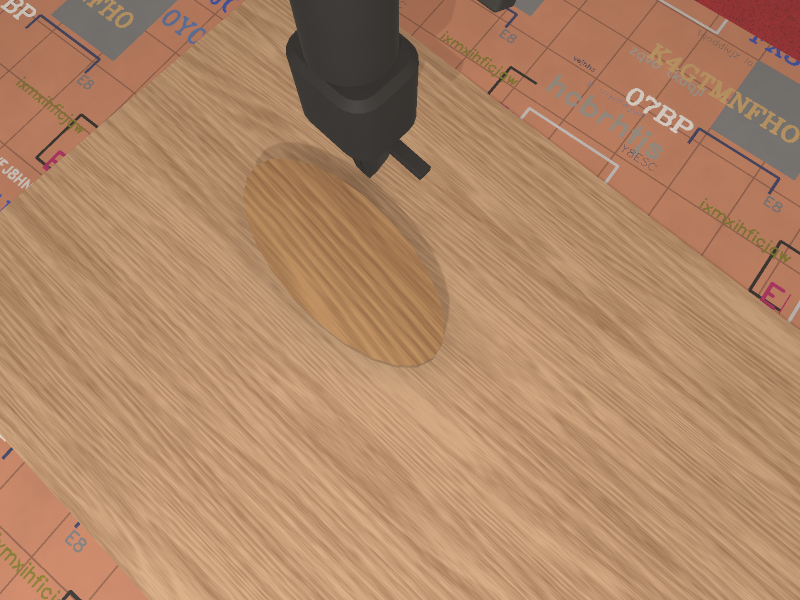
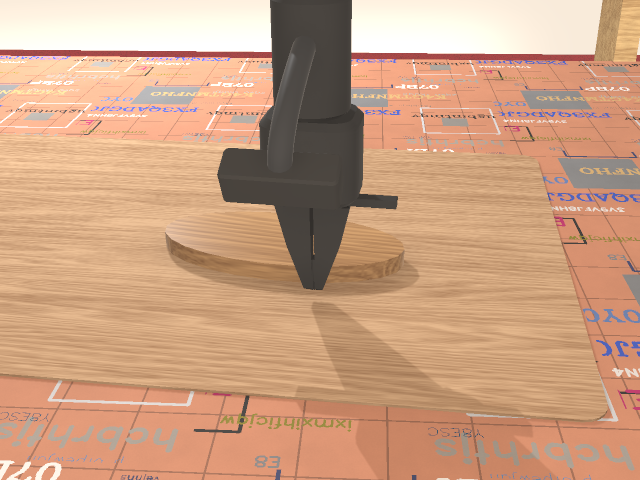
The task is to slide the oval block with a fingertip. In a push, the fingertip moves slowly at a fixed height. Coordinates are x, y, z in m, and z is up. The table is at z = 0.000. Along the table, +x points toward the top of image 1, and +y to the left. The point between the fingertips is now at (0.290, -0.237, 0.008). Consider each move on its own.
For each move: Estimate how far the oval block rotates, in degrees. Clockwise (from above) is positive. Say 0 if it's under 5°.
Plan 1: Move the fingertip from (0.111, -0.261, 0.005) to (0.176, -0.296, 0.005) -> -22
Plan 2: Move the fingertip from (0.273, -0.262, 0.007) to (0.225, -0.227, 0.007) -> 0
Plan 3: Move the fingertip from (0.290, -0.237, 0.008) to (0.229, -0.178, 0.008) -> -34
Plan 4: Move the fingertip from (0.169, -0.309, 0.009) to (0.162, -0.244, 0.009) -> 22
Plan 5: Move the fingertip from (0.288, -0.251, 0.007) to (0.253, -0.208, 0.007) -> -15
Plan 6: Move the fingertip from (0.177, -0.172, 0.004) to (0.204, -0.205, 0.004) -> 0
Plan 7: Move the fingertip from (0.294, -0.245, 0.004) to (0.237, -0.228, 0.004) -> 0
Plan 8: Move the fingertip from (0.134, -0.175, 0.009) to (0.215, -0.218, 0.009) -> 0
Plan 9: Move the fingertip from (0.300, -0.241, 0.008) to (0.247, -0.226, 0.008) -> 0
